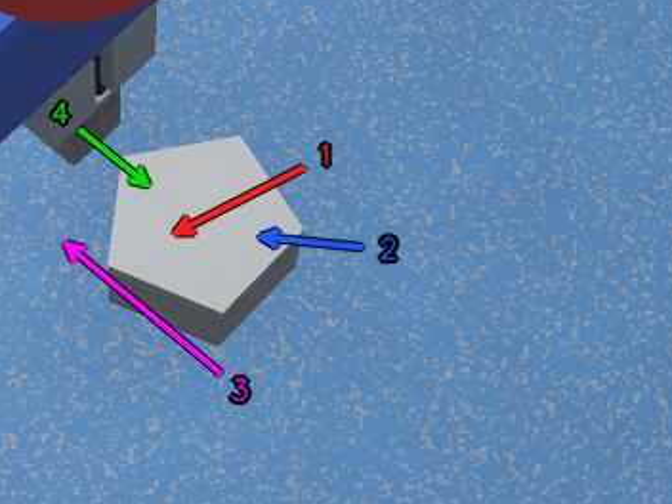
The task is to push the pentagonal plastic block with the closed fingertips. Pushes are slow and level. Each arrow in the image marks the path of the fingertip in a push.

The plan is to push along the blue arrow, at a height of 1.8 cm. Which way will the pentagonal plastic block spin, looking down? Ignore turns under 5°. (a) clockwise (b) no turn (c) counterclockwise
b
